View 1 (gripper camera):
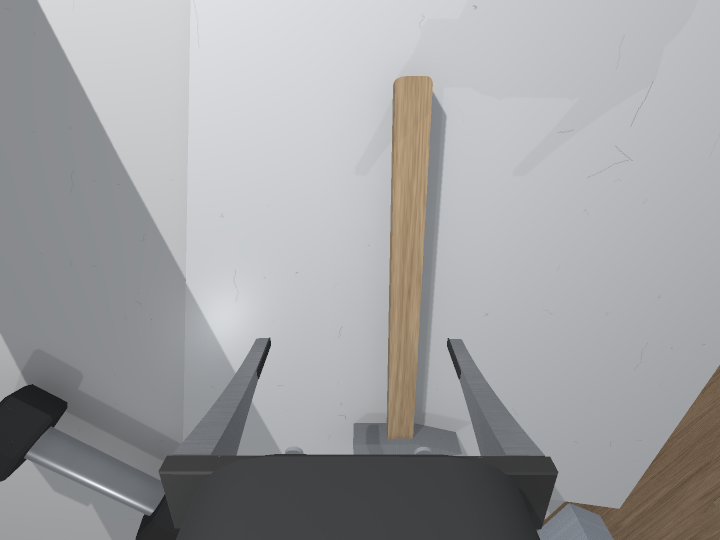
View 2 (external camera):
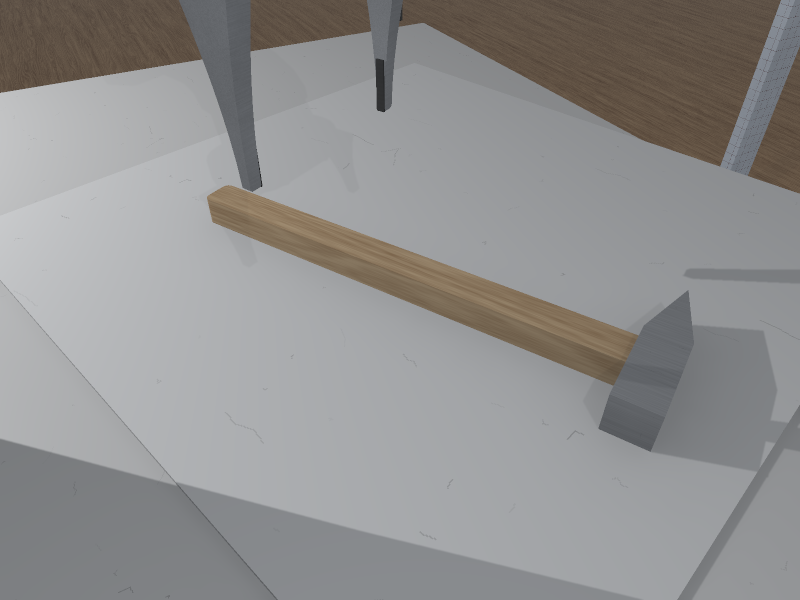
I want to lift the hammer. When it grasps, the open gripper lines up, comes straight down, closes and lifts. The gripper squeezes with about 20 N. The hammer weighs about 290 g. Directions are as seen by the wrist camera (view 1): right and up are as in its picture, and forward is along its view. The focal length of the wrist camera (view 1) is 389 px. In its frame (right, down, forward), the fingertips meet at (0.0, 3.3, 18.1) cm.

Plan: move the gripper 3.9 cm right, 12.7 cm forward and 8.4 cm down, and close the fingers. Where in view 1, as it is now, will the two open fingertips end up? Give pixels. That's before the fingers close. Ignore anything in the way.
(356, 418) and (460, 418)

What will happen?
It's held firmly, and lifts cleanly.
